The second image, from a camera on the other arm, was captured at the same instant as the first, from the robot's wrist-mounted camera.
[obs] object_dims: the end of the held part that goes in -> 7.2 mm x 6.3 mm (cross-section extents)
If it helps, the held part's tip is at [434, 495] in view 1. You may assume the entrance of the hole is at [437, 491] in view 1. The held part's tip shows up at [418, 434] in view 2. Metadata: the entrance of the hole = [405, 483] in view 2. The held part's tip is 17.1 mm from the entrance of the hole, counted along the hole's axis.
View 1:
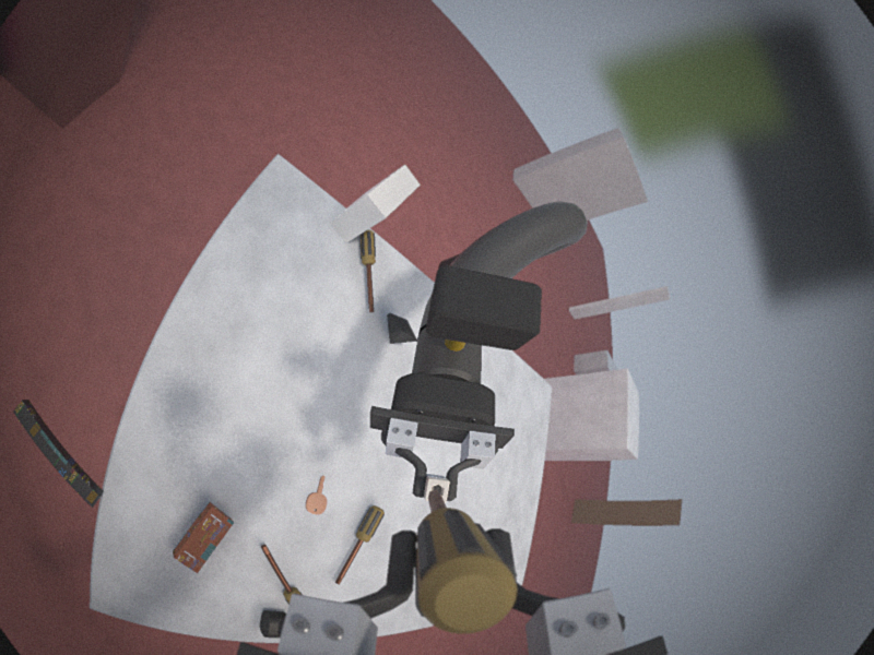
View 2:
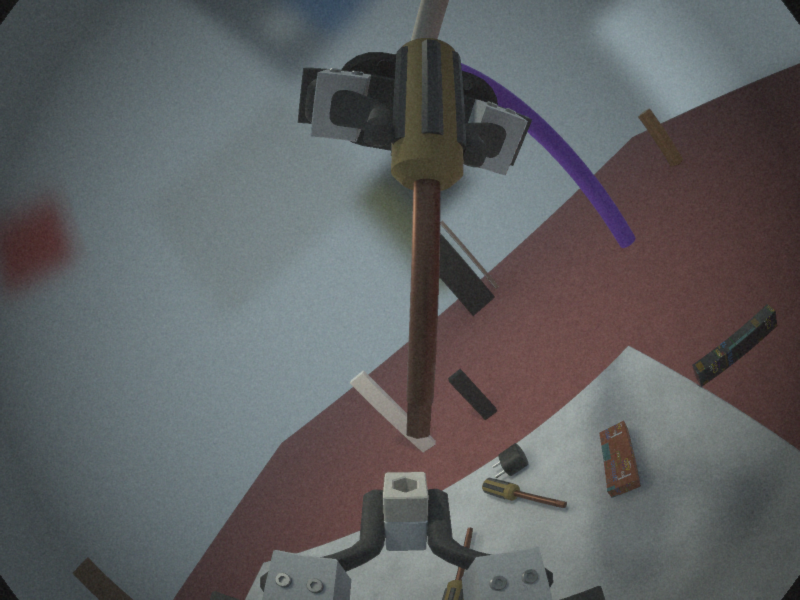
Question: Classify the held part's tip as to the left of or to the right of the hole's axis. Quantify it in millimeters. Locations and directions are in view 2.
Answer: Right, 3.6 mm

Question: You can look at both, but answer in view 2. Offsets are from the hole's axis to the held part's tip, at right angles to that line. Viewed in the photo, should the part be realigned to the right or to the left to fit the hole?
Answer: Left

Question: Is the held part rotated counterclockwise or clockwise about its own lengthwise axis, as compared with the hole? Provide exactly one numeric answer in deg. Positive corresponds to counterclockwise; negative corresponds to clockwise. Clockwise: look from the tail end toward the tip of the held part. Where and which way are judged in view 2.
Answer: -4

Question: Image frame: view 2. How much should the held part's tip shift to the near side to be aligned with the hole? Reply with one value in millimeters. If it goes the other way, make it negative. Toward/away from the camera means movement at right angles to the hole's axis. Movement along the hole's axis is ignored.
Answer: 0.1

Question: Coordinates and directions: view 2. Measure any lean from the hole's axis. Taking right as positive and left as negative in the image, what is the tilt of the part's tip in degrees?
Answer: -3°

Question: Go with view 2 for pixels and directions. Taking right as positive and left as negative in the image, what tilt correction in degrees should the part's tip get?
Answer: 3°
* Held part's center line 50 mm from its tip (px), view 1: [442, 519]
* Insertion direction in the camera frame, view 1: [-0.12, 0.30, 0.95]
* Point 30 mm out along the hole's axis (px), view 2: [404, 390]
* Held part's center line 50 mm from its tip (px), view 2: [425, 247]
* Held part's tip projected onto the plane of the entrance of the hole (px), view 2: [417, 483]
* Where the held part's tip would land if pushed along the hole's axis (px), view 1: [431, 490]
